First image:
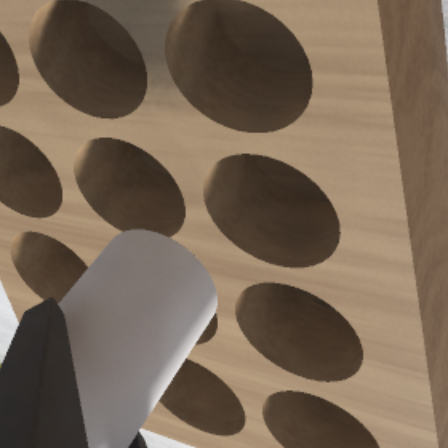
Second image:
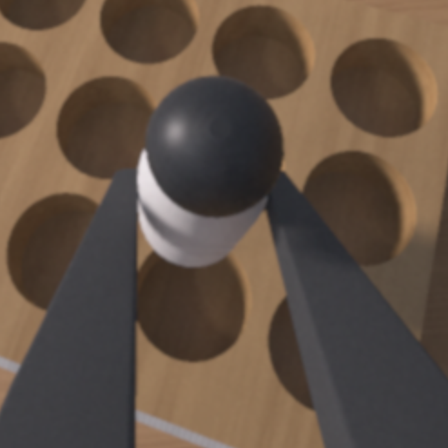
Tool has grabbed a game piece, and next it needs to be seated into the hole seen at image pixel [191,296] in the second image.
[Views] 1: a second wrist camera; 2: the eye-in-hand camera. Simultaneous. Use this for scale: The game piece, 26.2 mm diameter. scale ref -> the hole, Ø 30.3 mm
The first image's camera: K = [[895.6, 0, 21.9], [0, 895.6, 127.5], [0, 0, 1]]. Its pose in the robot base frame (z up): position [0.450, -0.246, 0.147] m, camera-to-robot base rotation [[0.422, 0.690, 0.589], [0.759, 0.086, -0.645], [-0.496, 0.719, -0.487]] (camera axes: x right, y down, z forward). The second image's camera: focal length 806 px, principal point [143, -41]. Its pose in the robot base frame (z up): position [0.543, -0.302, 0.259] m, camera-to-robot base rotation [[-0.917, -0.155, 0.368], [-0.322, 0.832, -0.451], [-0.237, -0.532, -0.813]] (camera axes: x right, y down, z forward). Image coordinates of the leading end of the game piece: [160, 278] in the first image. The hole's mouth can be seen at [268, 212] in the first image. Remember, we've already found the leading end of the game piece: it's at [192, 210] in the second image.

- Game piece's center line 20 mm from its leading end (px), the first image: [114, 341]
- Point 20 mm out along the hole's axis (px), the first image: [227, 275]
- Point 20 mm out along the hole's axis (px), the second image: [192, 286]
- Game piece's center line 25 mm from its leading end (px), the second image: [198, 191]
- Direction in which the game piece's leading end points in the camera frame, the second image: [0.00, 0.44, 0.90]
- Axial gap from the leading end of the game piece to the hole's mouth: 20.1 mm
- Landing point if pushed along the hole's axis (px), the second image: [191, 226]
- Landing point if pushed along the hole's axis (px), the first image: [203, 219]
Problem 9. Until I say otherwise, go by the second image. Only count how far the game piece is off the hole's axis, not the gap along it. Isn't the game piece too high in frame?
Yes
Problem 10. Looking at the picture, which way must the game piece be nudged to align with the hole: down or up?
Down
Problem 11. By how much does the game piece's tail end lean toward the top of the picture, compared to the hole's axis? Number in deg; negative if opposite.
-3
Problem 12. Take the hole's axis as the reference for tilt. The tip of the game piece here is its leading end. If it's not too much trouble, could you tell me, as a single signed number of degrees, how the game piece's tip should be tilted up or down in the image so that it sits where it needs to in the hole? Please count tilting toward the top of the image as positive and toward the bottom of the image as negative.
-3°
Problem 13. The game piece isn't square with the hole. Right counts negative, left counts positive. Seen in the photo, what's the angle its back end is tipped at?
-2°
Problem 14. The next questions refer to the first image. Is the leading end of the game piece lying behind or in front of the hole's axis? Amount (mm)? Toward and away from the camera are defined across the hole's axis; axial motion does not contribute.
13.9 mm behind
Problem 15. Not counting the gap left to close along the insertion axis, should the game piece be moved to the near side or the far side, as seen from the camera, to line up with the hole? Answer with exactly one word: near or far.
near
